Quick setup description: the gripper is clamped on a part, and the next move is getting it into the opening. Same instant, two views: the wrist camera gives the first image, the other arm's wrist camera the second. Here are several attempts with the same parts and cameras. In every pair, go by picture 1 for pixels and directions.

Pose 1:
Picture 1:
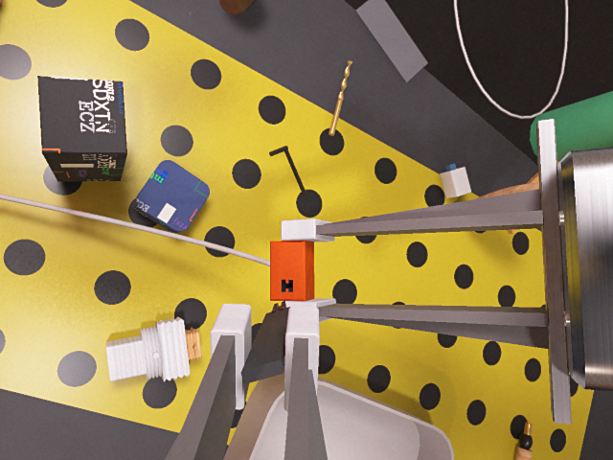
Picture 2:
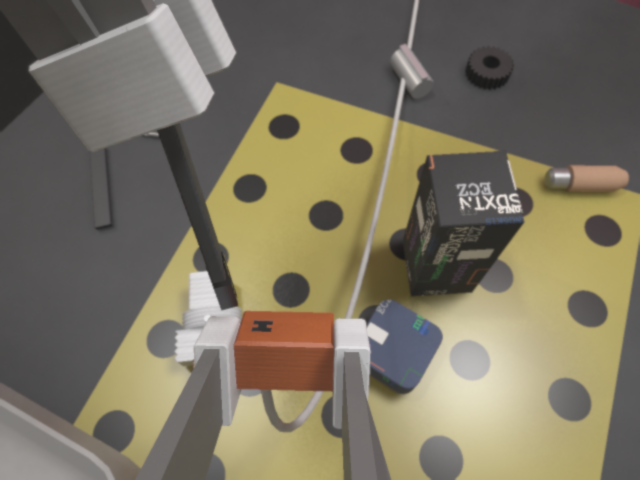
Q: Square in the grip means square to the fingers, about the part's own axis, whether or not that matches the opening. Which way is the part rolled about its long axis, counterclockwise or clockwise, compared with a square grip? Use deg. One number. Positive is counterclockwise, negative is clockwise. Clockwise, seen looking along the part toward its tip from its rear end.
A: 18.0

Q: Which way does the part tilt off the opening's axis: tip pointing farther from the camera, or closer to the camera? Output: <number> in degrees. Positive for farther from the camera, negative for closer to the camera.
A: 14.7

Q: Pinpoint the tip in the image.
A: (281, 307)

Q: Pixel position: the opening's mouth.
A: (287, 285)

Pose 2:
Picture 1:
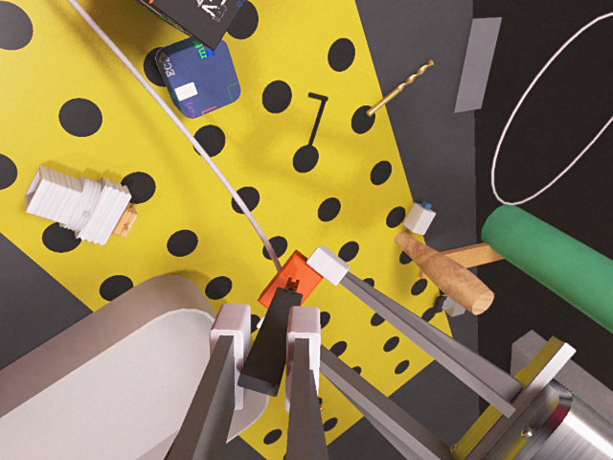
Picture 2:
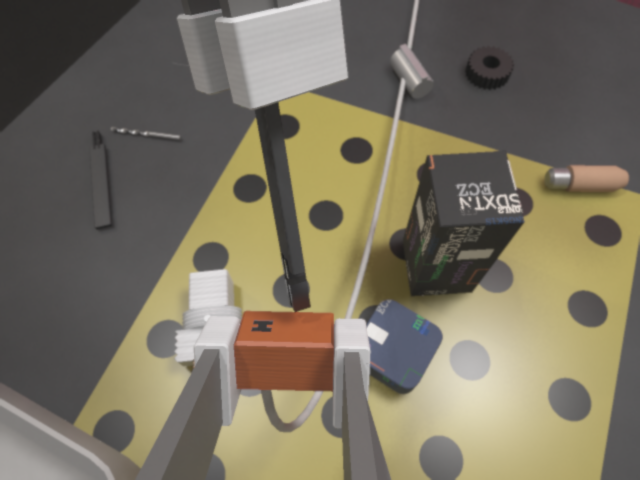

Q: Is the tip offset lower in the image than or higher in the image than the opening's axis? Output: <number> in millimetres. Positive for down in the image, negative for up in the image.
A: -9

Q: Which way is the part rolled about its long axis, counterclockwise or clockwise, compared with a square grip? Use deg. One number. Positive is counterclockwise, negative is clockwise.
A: -13.7

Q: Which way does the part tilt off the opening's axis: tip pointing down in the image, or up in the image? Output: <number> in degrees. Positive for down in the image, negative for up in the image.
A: -7.3

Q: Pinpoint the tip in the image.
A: (292, 283)

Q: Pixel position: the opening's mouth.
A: (281, 301)

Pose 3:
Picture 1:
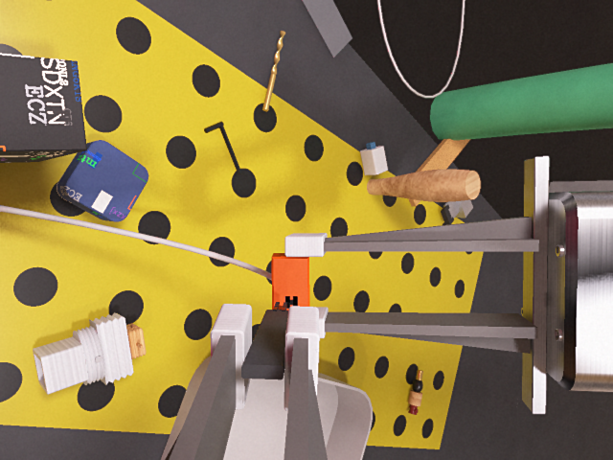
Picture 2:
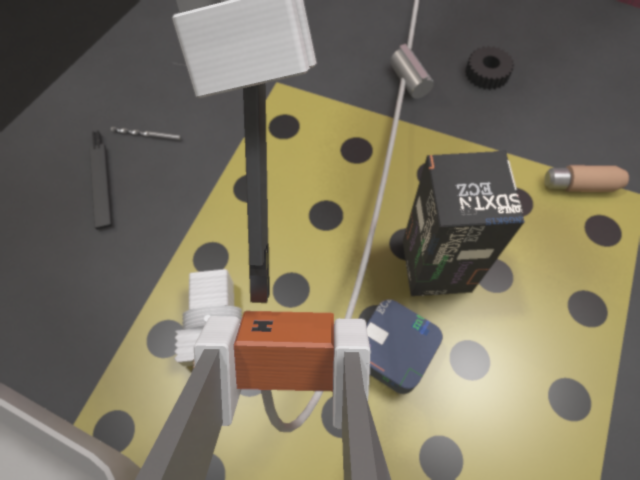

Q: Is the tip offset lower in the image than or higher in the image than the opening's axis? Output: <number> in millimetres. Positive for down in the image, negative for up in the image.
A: 1

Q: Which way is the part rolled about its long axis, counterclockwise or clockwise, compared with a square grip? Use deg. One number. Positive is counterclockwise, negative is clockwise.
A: 0.0

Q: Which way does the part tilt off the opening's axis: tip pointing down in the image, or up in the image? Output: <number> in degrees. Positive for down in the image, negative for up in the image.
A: 0.8

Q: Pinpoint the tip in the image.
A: (281, 307)

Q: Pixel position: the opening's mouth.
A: (291, 302)

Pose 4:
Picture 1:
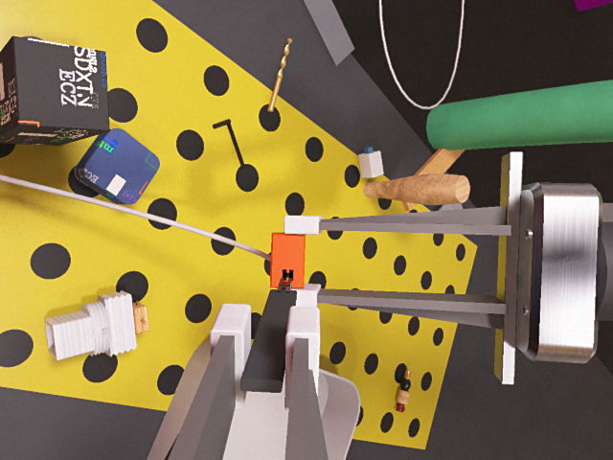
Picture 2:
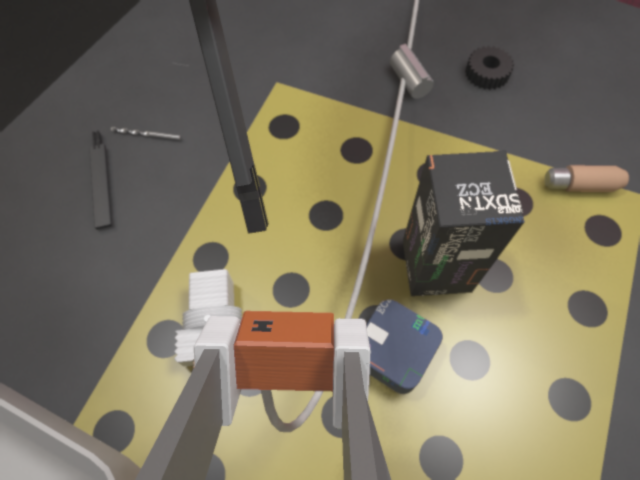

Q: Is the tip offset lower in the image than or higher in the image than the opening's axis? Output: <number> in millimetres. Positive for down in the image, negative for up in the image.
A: 0

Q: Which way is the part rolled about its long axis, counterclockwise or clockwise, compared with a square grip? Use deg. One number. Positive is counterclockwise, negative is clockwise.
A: 0.0

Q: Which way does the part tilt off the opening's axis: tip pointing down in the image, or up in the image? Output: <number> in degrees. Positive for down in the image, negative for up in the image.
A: -11.0

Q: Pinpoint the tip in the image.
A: (286, 283)

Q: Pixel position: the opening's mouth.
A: (287, 275)

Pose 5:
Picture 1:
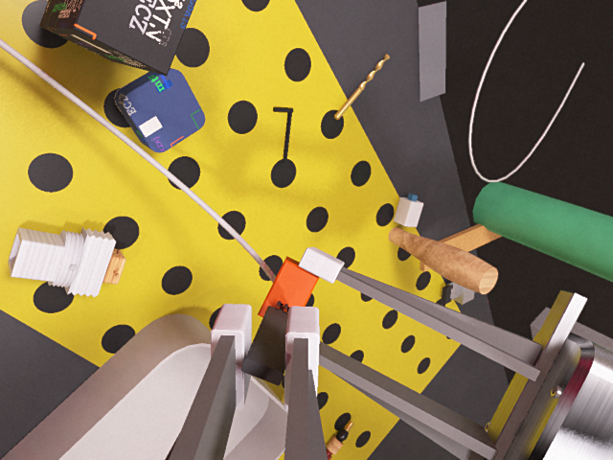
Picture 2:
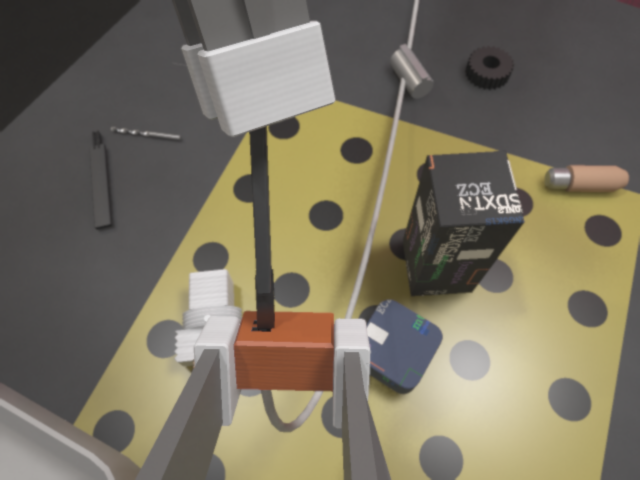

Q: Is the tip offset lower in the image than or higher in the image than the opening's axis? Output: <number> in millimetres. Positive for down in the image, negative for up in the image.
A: -1

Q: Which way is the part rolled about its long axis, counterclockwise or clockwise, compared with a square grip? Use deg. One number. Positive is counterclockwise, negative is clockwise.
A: -20.0

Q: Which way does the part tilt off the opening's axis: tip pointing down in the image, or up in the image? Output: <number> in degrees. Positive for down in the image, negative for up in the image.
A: 0.0

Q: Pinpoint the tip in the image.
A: (281, 307)

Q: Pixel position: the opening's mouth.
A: (281, 310)

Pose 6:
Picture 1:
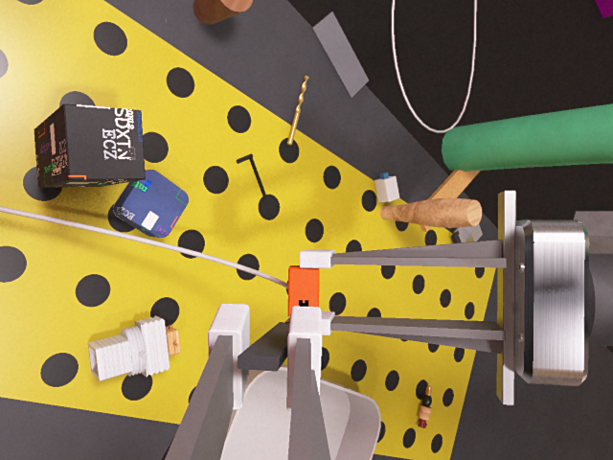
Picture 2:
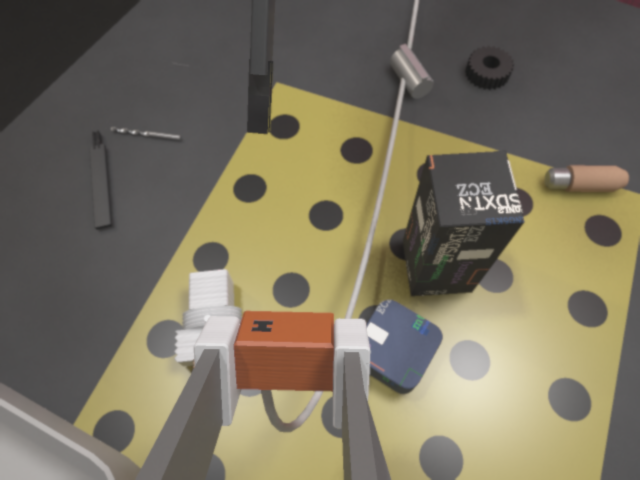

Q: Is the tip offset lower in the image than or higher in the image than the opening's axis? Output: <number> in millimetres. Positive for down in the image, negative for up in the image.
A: -1

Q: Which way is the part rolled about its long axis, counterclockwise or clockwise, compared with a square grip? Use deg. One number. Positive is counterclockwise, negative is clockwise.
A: -0.3

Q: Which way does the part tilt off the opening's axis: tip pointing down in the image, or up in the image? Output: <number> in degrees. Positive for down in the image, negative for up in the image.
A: 4.1

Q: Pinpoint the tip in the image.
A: (295, 323)

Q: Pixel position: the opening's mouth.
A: (303, 305)
